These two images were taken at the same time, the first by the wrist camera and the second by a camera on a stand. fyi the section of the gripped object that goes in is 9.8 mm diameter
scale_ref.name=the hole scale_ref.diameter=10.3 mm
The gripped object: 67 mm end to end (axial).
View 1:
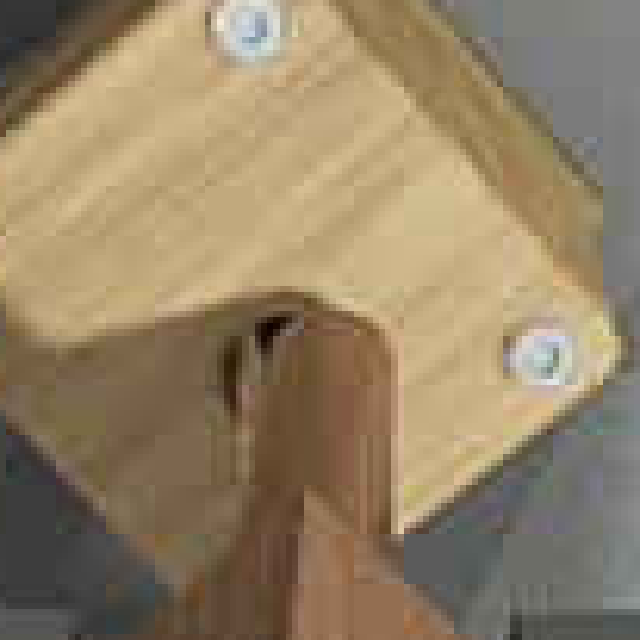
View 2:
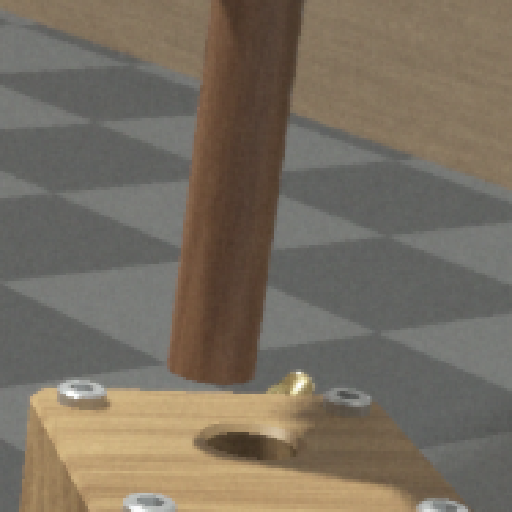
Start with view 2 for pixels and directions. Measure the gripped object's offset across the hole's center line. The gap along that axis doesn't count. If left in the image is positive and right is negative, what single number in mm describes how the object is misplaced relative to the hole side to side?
+5.6 mm
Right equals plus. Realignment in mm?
5.6 mm
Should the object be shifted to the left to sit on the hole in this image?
No
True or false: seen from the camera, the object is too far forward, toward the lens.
True
